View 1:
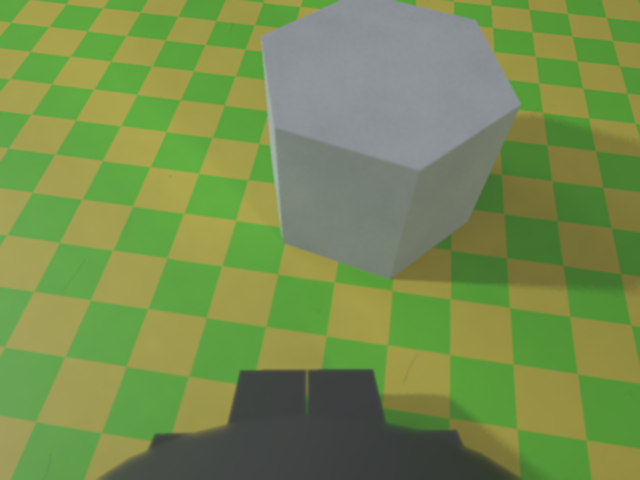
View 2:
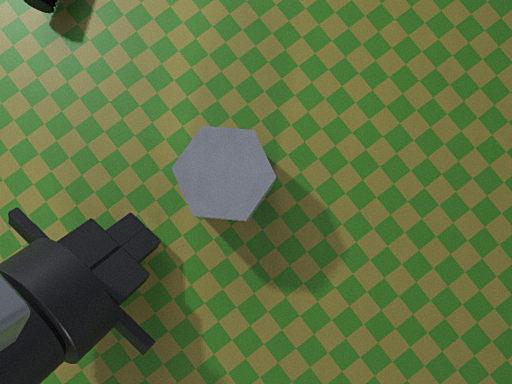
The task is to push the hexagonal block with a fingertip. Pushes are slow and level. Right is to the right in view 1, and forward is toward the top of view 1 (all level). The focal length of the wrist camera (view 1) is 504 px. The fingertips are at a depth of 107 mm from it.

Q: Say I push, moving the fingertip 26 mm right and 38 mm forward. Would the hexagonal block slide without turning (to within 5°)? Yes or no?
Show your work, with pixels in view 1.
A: The push goes from [306, 384] to [410, 237].
In view 1, it goes mostly up.
The center of mass is at [374, 137]. Projected to the push's height, it's at [369, 170].
The push's line passes right of the center of mass.
Pushing up, right of the center of mass, turns it counterclockwise.
Answer: No
